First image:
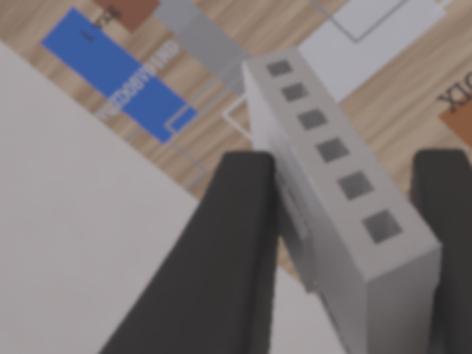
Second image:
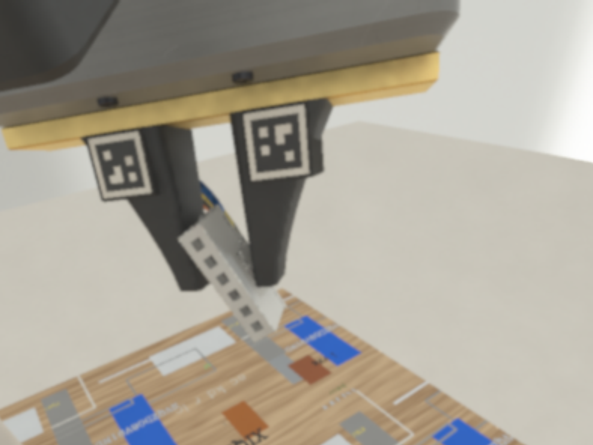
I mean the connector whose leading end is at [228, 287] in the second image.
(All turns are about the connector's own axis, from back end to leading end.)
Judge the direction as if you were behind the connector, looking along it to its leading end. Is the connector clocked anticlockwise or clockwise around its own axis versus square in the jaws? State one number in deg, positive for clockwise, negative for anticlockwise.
26
